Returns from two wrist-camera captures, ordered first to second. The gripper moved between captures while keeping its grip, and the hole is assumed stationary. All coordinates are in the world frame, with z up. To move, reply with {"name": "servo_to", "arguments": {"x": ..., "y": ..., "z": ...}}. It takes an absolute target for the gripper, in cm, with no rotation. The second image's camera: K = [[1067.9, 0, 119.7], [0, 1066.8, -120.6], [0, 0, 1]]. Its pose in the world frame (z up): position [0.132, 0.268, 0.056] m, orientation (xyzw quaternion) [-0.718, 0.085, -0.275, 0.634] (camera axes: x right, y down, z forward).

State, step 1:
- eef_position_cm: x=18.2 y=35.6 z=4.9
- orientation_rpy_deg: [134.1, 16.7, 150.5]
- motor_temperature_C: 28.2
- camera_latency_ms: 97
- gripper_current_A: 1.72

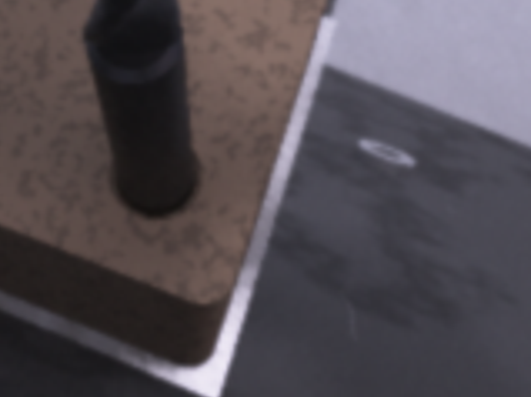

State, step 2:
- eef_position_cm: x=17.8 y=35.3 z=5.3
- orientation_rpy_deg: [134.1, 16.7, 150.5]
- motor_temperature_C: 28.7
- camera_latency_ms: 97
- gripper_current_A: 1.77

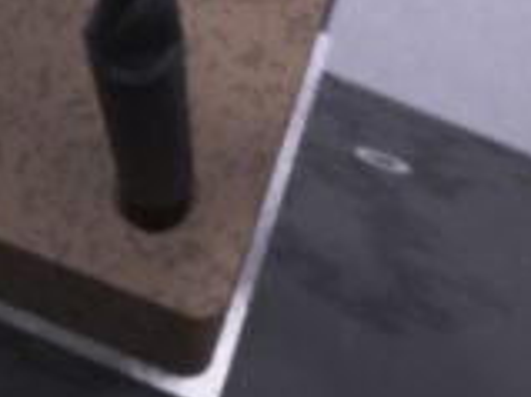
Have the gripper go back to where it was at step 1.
{"name": "servo_to", "arguments": {"x": 18.2, "y": 35.6, "z": 4.9}}
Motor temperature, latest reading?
28.7 C
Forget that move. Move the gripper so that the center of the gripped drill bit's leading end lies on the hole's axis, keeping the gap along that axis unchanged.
{"name": "servo_to", "arguments": {"x": 17.8, "y": 35.3, "z": 5.3}}
